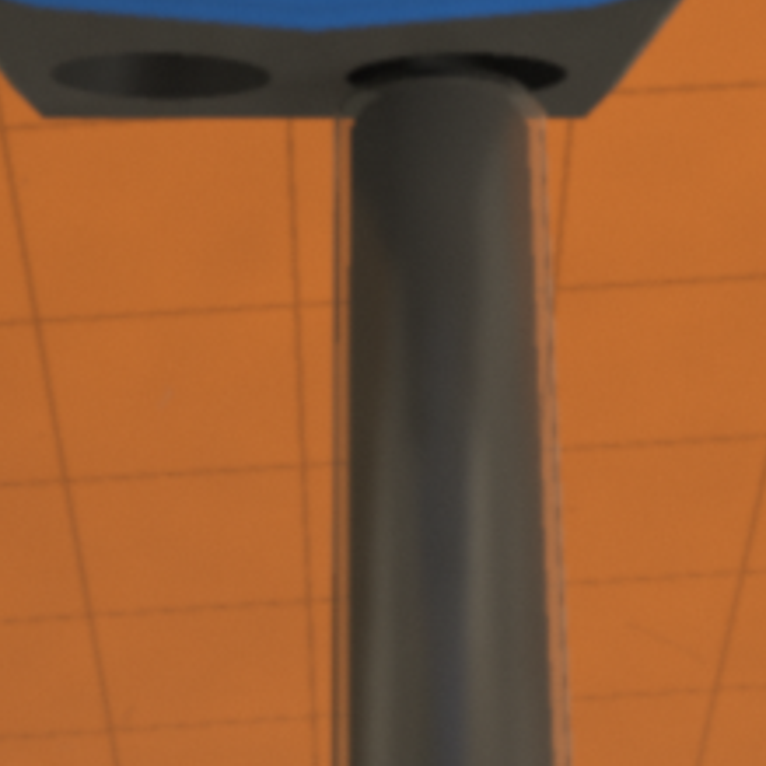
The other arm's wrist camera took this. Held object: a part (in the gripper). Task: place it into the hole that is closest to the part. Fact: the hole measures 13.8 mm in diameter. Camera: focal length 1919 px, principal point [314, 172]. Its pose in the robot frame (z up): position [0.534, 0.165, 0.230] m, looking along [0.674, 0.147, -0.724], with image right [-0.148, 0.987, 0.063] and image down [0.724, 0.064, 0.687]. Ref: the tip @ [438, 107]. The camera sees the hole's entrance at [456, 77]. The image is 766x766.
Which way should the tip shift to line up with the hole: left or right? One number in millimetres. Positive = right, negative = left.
1
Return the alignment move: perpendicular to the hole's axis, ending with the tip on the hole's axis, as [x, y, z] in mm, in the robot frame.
[-1.9, 0.6, 1.4]
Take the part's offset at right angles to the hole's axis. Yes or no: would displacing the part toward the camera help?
Yes
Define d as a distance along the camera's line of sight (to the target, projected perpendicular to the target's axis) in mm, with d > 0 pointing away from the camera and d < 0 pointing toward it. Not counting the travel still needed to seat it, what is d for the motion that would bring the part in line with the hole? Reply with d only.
-2
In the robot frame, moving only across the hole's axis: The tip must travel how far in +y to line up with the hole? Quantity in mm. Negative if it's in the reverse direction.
1
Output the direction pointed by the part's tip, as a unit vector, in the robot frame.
[-0.41, 0.01, -0.91]
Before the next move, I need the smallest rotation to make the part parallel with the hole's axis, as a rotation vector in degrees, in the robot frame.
[-2, 13, 1]
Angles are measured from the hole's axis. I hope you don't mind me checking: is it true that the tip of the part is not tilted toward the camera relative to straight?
Yes
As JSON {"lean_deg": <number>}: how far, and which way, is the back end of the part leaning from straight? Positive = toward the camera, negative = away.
{"lean_deg": 14}
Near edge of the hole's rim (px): [456, 52]
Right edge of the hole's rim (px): [567, 75]
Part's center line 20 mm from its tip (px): [444, 416]
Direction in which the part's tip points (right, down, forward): [0.01, -0.92, 0.39]
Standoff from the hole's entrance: 1 mm
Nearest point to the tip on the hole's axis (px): [456, 100]
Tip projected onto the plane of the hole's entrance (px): [438, 84]
